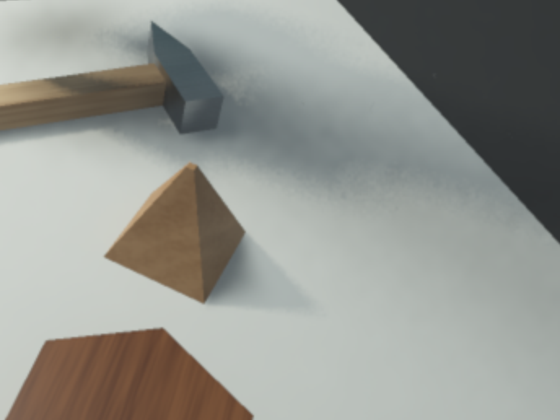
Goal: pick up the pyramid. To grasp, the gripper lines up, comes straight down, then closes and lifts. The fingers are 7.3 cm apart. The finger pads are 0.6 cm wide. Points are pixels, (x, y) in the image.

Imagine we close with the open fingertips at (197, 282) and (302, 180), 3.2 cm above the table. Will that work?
No
